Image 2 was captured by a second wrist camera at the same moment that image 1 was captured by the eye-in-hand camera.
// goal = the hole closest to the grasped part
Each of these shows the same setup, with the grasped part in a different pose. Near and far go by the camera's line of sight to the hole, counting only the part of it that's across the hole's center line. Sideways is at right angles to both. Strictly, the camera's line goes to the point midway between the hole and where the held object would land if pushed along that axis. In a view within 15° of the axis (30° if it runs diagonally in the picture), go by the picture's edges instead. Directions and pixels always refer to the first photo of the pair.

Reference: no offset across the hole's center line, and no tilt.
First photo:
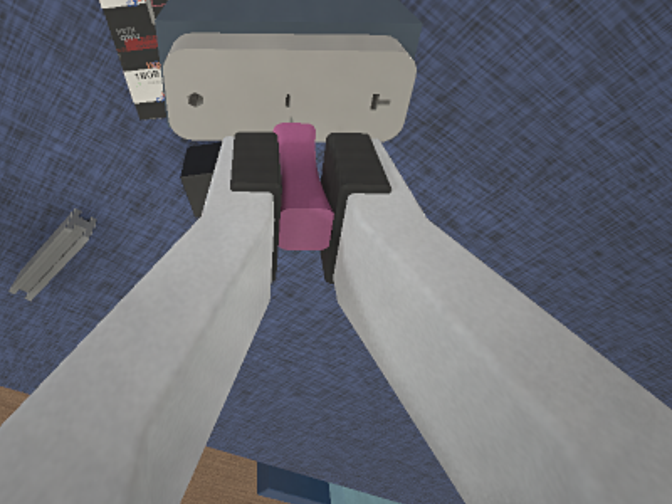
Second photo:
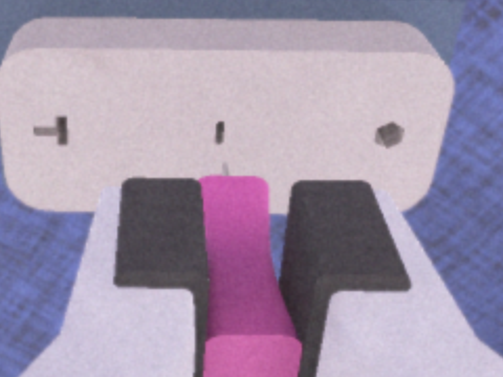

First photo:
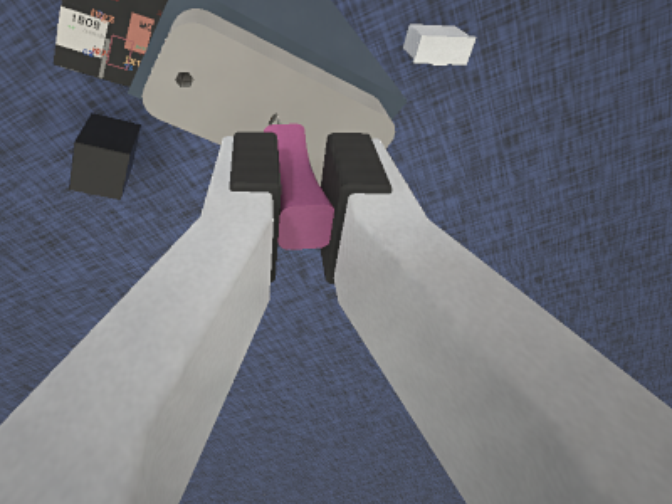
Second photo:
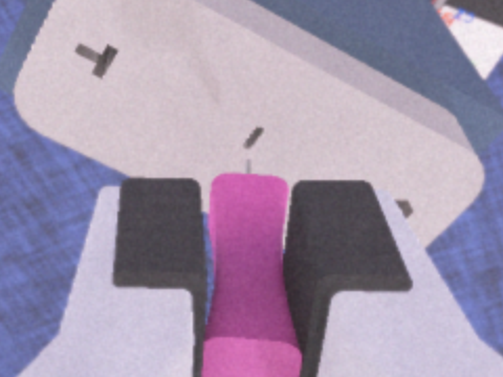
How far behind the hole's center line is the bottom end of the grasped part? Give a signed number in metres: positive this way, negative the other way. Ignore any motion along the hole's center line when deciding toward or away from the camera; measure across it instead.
-0.0016
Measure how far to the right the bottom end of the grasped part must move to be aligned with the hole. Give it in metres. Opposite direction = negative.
-0.0012
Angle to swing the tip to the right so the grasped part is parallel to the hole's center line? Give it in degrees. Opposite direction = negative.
3
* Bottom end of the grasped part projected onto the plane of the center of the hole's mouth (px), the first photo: (276, 114)

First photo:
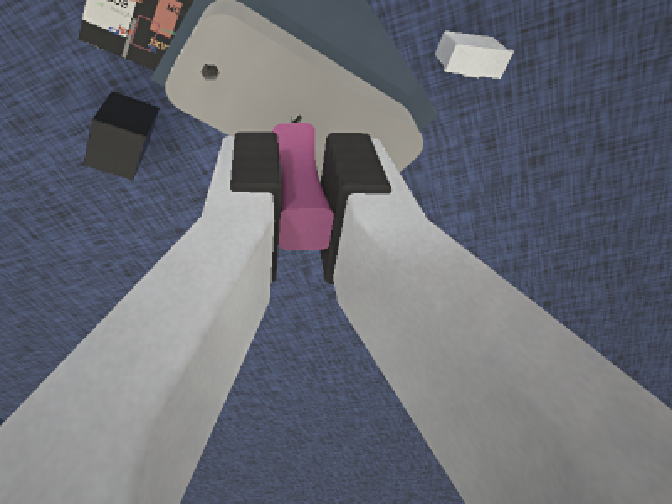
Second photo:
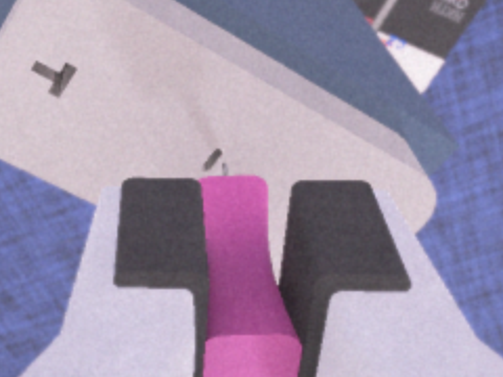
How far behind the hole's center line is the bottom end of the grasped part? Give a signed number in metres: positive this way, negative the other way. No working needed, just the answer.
-0.0011
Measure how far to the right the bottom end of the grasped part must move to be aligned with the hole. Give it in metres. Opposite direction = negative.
0.0014
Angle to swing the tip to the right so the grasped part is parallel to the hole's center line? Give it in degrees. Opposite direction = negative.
2
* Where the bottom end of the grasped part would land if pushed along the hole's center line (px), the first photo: (290, 118)

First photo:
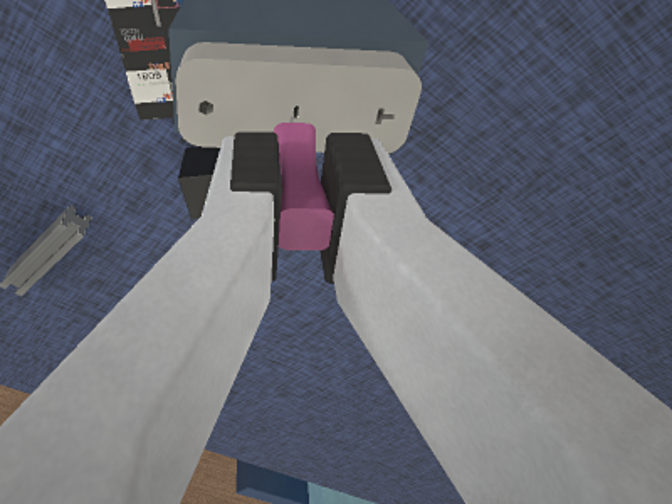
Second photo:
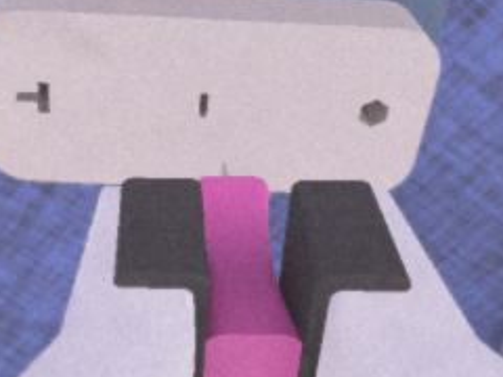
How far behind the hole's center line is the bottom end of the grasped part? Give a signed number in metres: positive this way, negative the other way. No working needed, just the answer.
-0.0046
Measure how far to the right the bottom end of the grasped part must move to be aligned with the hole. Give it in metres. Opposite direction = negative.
0.0016
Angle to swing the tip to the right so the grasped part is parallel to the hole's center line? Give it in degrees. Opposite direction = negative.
0
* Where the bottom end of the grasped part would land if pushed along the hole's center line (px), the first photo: (288, 99)

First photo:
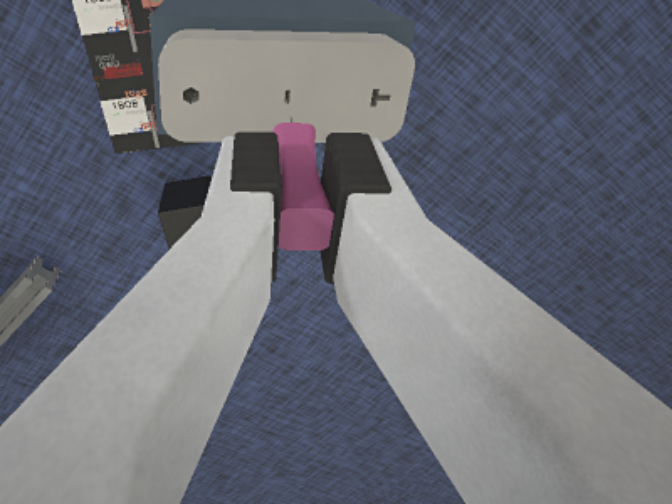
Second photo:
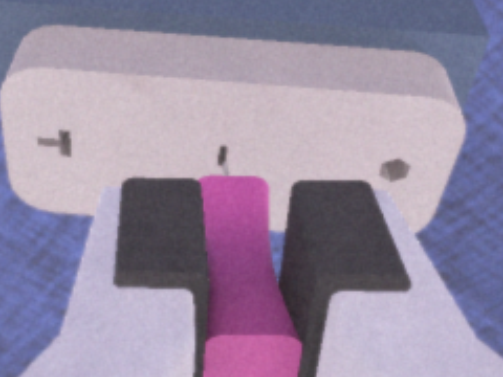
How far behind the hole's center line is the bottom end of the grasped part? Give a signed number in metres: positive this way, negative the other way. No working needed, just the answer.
0.0034
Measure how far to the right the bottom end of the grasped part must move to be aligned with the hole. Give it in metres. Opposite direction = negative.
0.0016
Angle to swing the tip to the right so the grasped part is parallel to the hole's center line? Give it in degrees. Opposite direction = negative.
-7
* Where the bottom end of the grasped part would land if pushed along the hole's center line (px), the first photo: (286, 110)

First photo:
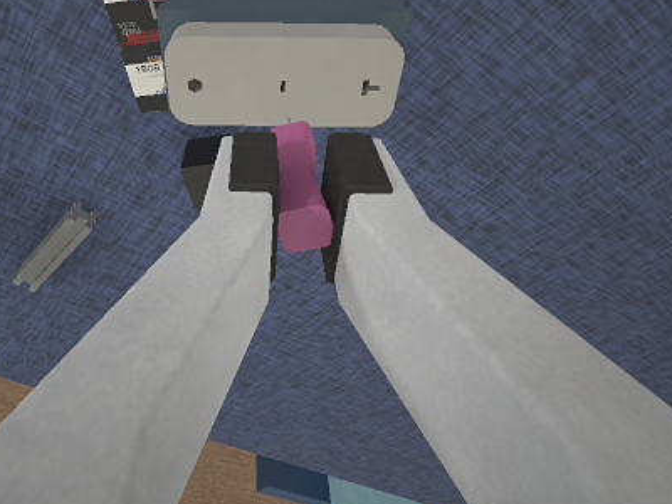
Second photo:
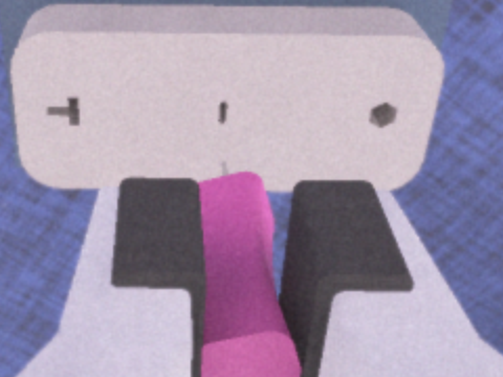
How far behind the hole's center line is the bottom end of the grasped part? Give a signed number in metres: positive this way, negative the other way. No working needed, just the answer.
0.0009
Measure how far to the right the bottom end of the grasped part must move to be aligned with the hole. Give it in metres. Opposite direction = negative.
-0.0007
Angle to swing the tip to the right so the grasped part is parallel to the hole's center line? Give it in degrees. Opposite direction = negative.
0
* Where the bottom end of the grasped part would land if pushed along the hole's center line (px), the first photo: (285, 89)
